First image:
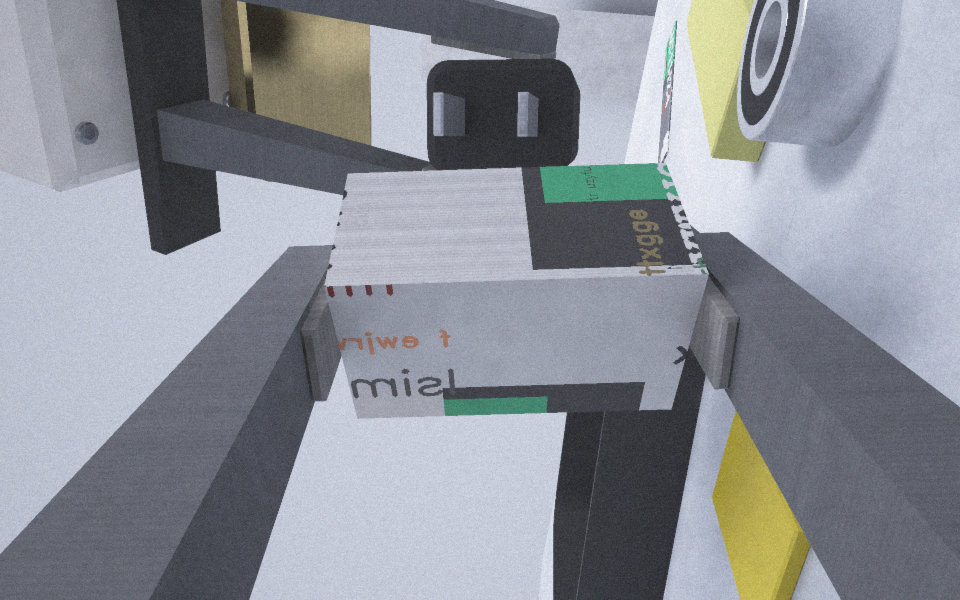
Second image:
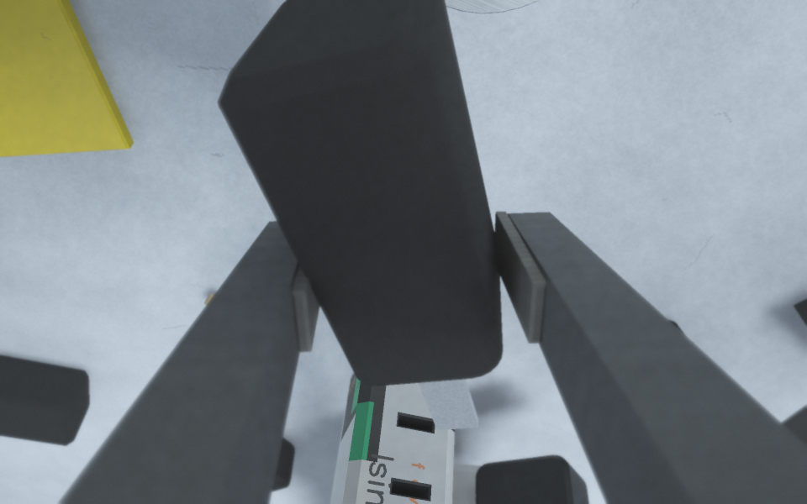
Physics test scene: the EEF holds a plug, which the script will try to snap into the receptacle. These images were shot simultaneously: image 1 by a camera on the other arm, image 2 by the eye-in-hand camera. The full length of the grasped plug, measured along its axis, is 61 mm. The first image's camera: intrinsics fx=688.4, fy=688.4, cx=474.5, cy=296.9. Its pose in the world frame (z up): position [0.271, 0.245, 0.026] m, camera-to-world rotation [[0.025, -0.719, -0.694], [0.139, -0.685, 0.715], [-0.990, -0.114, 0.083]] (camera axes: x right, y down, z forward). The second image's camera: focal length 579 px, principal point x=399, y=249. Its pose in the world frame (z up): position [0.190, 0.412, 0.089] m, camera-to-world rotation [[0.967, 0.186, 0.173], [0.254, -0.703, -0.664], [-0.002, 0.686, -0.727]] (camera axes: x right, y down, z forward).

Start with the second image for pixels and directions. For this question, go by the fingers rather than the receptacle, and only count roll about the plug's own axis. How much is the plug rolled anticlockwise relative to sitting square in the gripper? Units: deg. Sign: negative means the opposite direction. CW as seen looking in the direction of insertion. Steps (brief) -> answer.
Across its tip, its midline runs from x=440, y=392 to x=478, y=389
Square in the fingers, that would run from x=440, y=394 to x=478, y=387
So it's rolled about 8° clockwise
Answer: -8
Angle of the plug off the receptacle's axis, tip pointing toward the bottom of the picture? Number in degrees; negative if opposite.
13
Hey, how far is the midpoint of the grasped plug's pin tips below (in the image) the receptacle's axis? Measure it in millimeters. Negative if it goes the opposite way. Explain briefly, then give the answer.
Tip at x=459, y=391, receptacle at x=413, y=454
Gap along the axis ≈ 24.7 mm
Pushed straight in, it lands at x=416, y=442
Its miss has a component of 12.7 px toward the top of the picture
Scale that way ≈ 5.23 px/mm
Offset = 12.7 / 5.23 = 2.4 mm
Answer: -2.4
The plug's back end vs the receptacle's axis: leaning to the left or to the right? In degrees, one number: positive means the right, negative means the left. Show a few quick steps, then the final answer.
Tip at x=459, y=391
50 mm back along its center line: x=365, y=113
If it were straight, that would be at x=635, y=177
The difference has a component of 233.4 px to the left
At about 9.49 px/mm, that's 233.4 / 9.49 = 24.6 mm
Its back end leans asin(24.6 / 50) = 29° that way, so its tip points to the right
Answer: -29
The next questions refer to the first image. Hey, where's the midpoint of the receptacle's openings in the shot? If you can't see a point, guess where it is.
x=463, y=219
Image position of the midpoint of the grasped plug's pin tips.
x=479, y=114
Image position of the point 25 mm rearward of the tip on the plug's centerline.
x=502, y=118
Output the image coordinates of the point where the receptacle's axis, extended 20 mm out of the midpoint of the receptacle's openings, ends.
x=463, y=134
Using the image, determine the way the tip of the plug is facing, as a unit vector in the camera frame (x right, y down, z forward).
[-0.17, 0.22, -0.96]
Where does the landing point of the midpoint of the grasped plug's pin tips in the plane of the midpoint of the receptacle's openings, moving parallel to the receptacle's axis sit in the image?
x=483, y=216
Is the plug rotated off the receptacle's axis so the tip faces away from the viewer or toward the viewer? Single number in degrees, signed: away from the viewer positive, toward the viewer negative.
-31
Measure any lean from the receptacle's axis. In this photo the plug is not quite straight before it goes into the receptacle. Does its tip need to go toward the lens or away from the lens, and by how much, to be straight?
Away from the lens, 31°
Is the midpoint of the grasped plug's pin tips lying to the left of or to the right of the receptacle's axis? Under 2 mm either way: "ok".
right
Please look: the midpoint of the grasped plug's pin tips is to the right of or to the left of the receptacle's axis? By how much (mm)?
2.5 mm right
